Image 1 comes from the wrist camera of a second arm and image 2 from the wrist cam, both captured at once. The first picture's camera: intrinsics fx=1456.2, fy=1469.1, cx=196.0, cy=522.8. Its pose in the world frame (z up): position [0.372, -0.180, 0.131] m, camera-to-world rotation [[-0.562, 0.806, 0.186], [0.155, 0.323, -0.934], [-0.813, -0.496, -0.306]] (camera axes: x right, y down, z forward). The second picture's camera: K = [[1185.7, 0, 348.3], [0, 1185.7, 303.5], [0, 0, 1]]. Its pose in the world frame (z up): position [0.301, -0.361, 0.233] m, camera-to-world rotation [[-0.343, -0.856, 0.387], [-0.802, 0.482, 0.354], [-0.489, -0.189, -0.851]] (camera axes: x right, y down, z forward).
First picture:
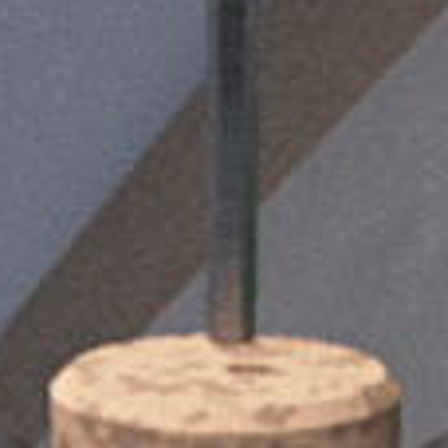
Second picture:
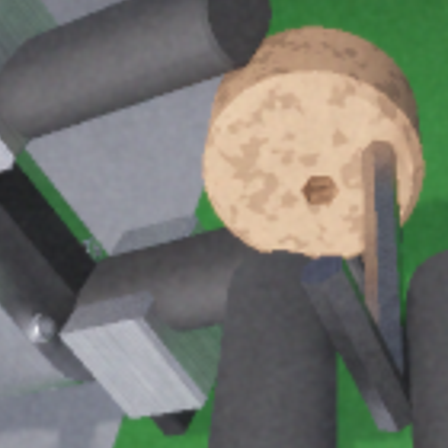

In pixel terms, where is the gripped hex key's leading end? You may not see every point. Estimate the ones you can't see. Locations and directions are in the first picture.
[230, 342]

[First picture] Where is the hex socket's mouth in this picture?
[253, 368]

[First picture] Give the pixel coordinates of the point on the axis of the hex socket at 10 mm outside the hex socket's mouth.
[255, 255]

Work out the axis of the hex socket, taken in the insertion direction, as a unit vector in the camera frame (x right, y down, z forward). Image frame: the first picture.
[0.00, 0.95, 0.33]

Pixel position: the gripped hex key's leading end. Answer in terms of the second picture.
[378, 152]

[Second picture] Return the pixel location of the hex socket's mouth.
[320, 191]

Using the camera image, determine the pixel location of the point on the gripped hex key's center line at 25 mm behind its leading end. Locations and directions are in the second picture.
[383, 253]

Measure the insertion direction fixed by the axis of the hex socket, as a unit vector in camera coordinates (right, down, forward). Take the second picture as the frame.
[0.00, -0.60, 0.80]

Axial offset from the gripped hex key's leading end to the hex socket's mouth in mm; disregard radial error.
0 mm

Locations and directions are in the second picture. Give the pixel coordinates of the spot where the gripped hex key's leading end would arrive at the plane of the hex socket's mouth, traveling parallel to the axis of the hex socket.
[378, 152]

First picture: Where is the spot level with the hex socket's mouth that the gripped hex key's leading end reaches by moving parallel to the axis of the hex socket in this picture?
[230, 343]

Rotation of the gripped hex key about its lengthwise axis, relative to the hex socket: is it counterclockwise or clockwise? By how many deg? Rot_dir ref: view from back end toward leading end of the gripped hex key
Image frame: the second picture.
5.8° clockwise

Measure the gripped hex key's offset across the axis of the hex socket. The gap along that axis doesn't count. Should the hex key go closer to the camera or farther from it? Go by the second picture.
Farther

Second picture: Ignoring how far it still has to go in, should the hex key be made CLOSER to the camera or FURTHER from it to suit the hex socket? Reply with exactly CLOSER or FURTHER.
FURTHER

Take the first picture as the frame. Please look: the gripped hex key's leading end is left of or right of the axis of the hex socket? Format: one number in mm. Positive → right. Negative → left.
-2

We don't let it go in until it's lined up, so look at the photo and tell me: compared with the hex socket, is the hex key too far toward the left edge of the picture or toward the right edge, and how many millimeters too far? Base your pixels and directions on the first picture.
Toward the left edge, 2 mm
